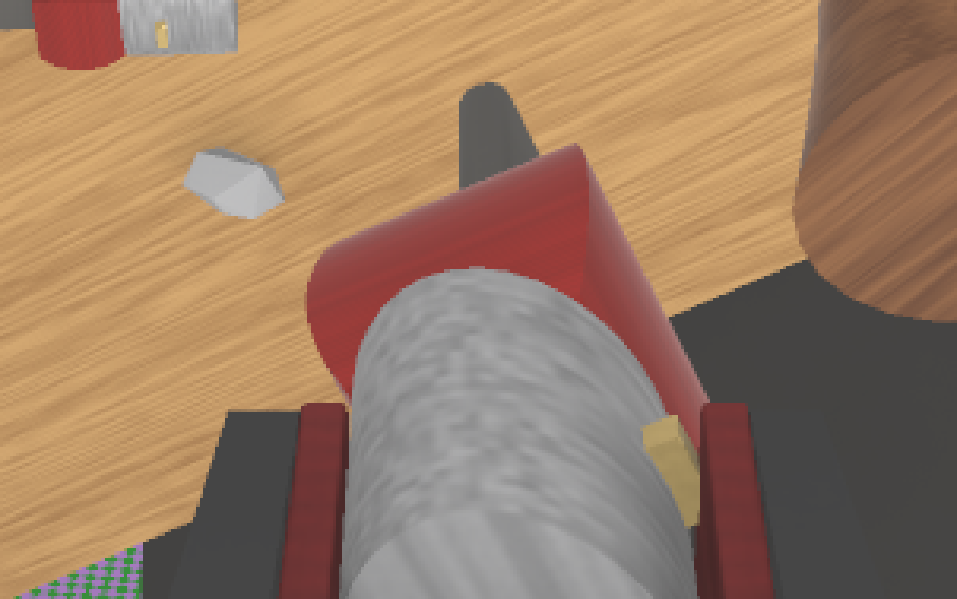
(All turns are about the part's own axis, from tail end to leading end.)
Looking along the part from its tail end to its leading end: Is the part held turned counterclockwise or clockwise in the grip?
counterclockwise
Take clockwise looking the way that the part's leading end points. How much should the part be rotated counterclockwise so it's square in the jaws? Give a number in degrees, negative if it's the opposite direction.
-25
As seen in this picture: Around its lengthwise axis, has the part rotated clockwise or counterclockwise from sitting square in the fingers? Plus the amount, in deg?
25° counterclockwise
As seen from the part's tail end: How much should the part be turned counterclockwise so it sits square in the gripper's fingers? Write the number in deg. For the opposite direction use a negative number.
-25
